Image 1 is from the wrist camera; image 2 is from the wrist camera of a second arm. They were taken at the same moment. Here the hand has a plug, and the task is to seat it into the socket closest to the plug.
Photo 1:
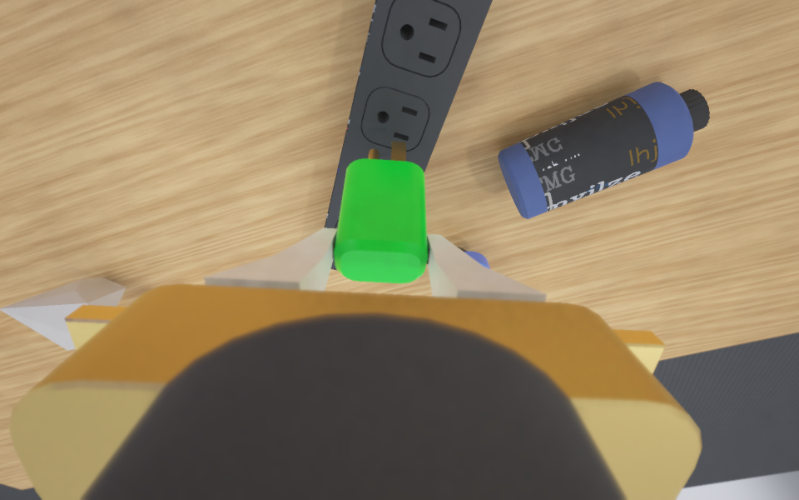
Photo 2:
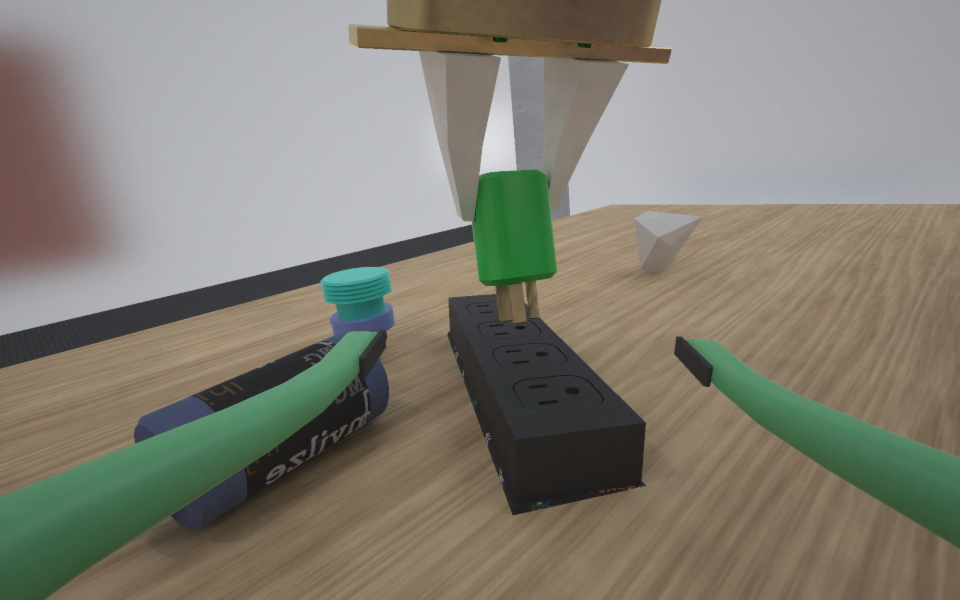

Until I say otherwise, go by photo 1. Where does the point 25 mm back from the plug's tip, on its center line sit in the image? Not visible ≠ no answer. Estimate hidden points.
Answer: (384, 191)

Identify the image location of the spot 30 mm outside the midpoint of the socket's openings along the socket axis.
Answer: (393, 149)

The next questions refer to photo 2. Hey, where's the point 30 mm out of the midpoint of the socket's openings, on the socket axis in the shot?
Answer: (528, 287)

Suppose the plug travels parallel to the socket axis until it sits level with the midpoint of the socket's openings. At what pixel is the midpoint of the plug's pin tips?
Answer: (523, 346)

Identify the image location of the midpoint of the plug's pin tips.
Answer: (523, 320)

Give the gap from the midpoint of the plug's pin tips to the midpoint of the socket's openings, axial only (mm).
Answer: 12

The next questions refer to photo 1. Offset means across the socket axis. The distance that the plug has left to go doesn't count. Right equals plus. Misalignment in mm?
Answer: -3 mm

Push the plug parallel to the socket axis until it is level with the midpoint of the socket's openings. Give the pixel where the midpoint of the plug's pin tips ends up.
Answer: (387, 141)

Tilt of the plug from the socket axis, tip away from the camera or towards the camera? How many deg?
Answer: 13 degrees towards

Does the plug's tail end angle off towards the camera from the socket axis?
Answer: No

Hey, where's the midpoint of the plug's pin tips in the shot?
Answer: (386, 153)

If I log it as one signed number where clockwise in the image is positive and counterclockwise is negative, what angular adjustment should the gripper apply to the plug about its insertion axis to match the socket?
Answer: 13°

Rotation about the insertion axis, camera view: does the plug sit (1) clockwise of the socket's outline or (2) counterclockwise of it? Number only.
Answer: 2

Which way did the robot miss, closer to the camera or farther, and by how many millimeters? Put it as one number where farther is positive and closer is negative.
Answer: +10 mm

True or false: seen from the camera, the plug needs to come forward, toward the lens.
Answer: True

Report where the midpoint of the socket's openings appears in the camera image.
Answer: (394, 121)

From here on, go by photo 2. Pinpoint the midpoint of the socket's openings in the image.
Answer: (528, 355)

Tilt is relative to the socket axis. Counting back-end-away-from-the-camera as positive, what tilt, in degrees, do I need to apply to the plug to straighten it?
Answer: -11 degrees

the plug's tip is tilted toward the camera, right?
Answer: yes

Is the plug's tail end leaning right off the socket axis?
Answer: No

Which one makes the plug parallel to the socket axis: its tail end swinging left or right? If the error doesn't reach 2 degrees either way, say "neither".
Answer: Right
